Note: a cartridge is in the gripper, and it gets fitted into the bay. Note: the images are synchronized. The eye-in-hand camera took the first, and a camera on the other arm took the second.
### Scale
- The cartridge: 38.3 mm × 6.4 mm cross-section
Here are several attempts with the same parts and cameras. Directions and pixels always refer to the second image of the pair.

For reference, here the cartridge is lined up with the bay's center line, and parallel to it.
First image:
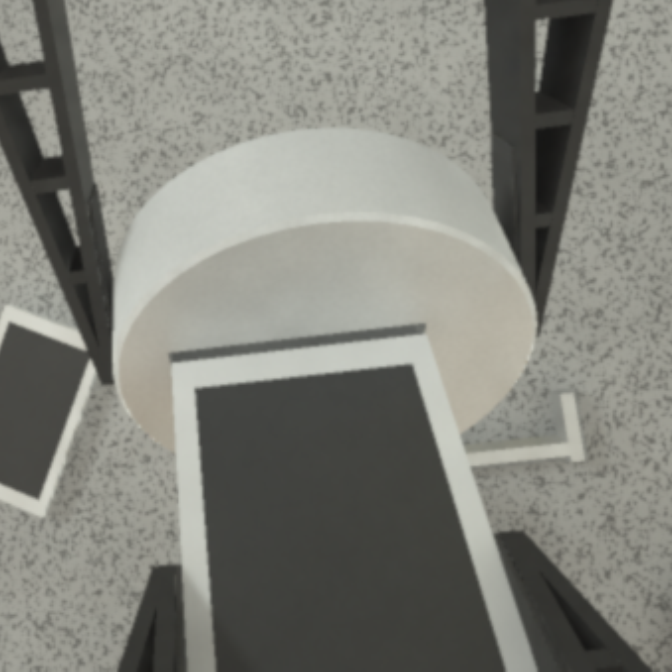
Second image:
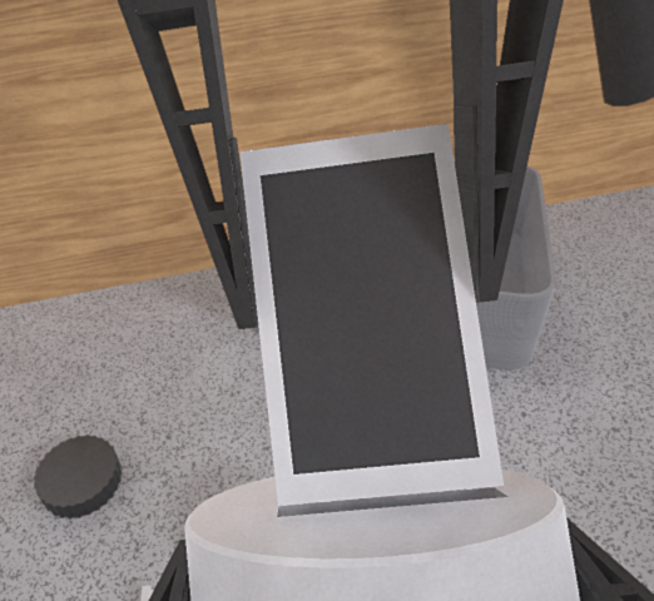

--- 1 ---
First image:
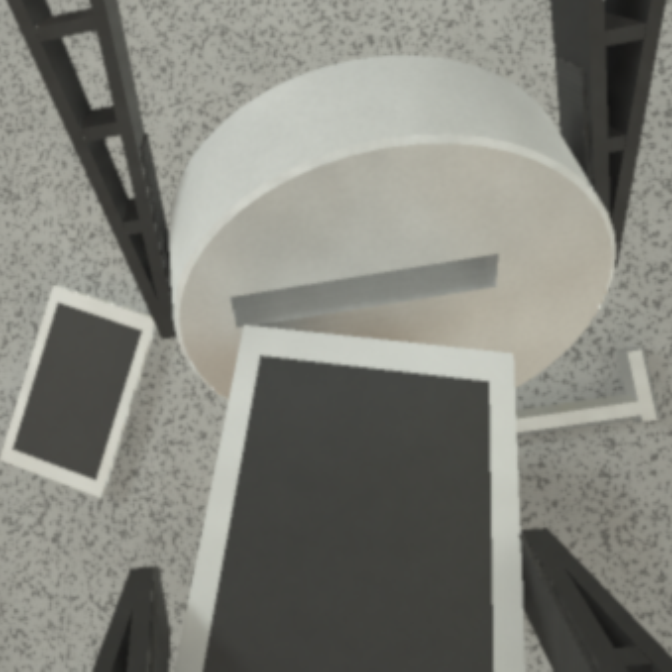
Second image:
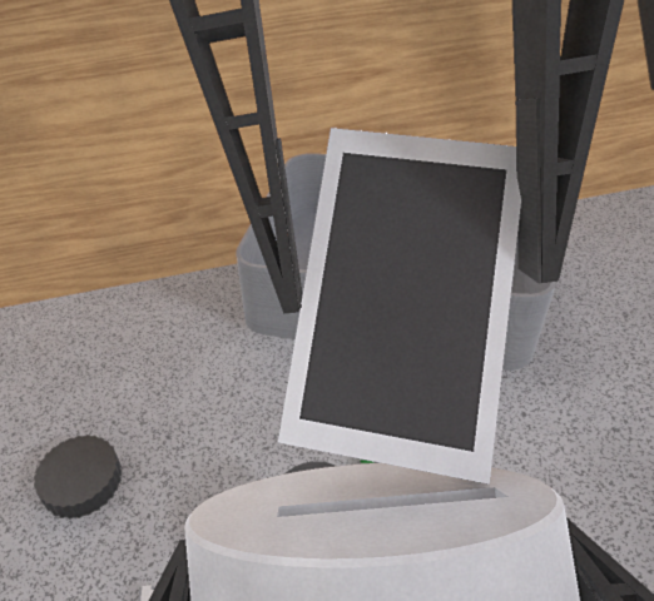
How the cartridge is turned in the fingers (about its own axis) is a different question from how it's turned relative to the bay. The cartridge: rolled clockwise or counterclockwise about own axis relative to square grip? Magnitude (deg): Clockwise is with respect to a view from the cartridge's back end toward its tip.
counterclockwise, 1 degree

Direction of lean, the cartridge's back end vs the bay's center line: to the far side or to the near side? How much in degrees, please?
far side, 5 degrees

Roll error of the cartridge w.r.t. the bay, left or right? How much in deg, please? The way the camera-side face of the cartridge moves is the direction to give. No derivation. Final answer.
left, 3 degrees
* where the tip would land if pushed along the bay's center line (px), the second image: (383, 493)
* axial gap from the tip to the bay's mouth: 6 mm

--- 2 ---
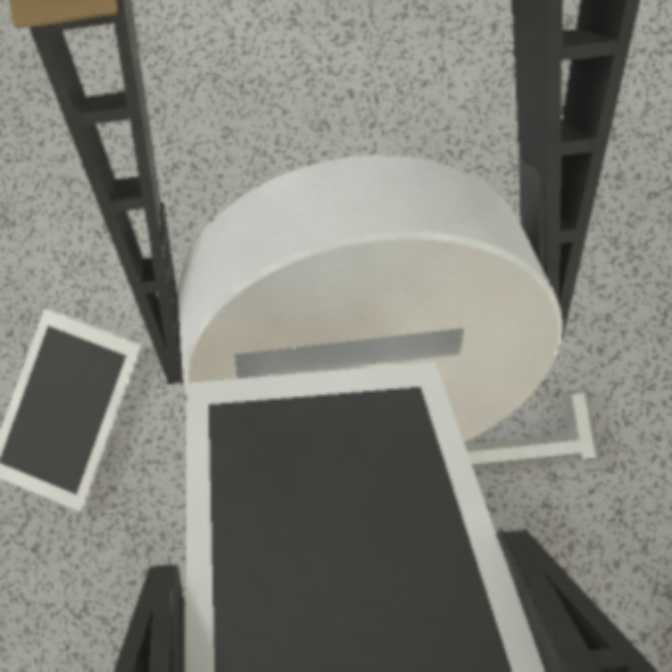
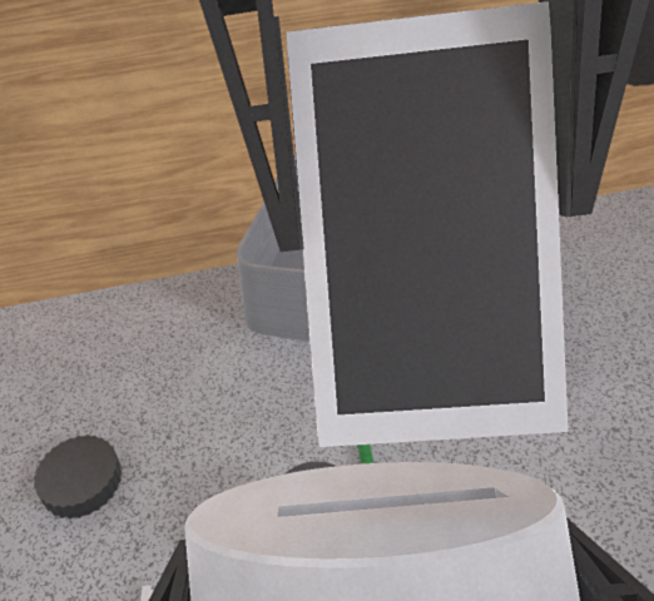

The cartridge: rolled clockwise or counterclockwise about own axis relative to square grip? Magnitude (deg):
0 degrees

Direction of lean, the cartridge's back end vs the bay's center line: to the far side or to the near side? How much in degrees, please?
near side, 11 degrees

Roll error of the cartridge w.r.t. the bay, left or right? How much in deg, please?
0 degrees
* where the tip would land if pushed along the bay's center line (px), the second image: (447, 510)
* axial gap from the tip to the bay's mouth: 12 mm

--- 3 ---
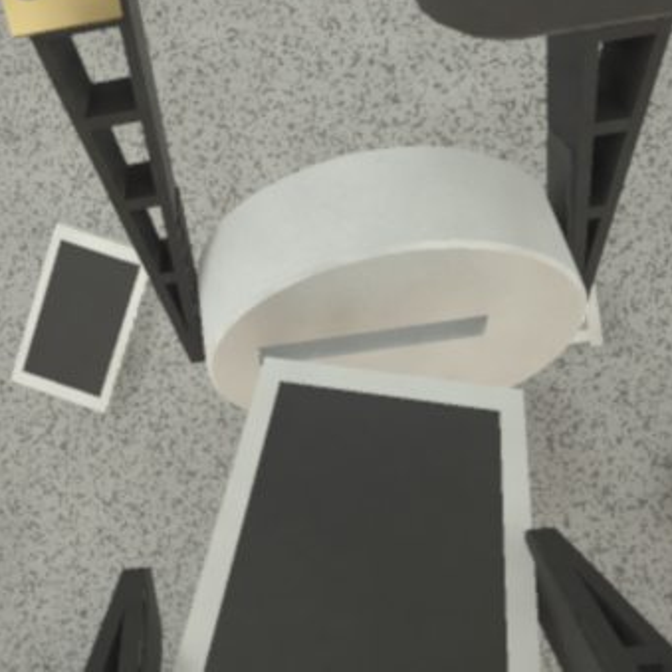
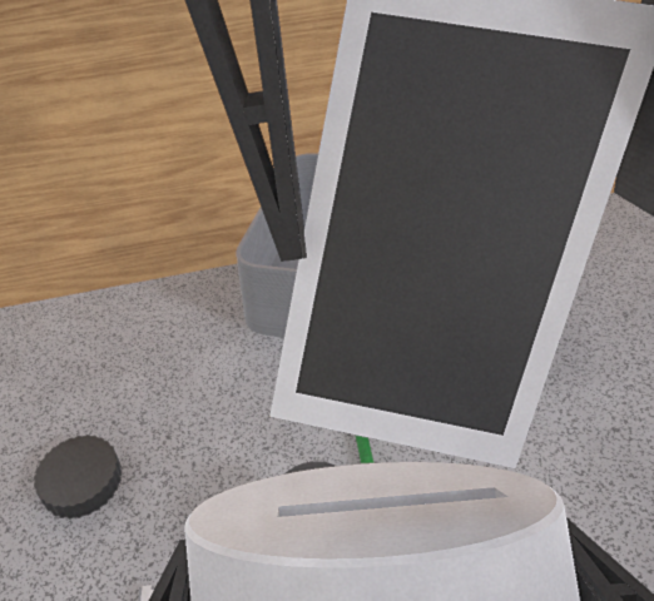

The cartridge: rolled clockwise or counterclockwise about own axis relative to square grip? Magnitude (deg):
clockwise, 3 degrees

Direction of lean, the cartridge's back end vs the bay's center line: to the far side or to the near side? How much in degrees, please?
near side, 21 degrees

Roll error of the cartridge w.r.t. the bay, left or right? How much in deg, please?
left, 3 degrees
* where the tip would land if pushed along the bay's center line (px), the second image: (399, 517)
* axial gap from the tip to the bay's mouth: 13 mm
